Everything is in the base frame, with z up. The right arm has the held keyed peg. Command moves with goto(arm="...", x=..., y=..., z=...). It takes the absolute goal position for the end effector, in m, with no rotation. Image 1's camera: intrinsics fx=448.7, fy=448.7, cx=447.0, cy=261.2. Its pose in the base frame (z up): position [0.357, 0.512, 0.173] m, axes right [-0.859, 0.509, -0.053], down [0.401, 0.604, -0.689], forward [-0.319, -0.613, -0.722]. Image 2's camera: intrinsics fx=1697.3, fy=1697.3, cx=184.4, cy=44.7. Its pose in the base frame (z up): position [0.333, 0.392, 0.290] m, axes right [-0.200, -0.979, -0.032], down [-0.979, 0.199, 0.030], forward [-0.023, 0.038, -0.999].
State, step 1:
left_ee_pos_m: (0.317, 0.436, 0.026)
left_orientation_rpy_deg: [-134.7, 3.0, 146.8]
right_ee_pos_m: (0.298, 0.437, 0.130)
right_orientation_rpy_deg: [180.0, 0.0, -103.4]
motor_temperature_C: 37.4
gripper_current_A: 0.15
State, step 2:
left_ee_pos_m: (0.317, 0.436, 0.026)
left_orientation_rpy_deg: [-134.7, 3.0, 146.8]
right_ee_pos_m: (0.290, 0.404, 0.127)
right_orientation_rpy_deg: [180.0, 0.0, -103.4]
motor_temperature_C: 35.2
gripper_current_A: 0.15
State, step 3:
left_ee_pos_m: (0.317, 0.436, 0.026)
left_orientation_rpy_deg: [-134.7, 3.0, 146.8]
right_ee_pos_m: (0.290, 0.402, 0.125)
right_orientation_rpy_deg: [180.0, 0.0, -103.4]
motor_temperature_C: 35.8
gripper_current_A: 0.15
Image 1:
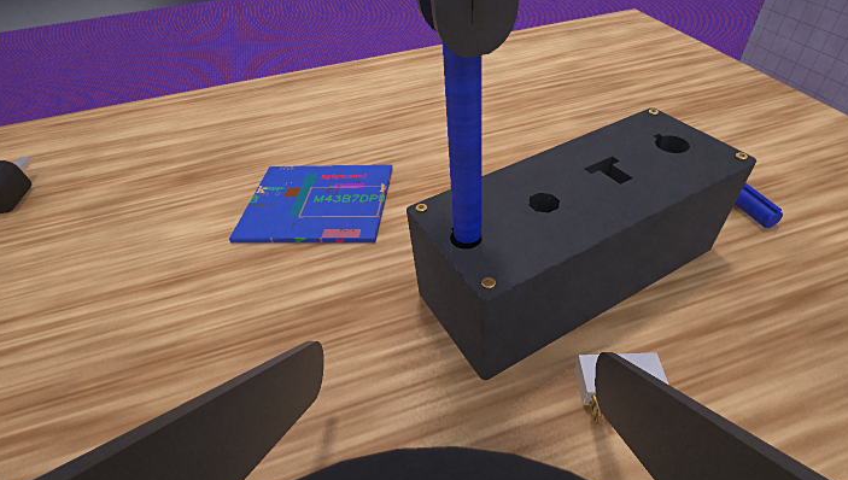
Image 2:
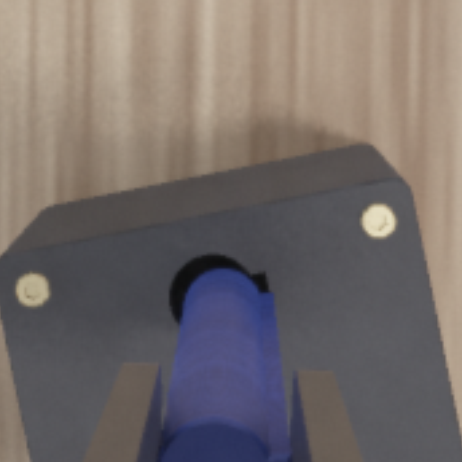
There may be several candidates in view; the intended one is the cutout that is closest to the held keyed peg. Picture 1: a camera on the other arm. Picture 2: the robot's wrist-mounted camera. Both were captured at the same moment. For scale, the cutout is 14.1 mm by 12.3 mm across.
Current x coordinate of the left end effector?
0.317
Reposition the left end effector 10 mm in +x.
goto(arm="left", x=0.327, y=0.436, z=0.026)
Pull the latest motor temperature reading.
35.8 C
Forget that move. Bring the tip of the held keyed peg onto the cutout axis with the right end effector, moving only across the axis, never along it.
goto(arm="right", x=0.291, y=0.403, z=0.125)
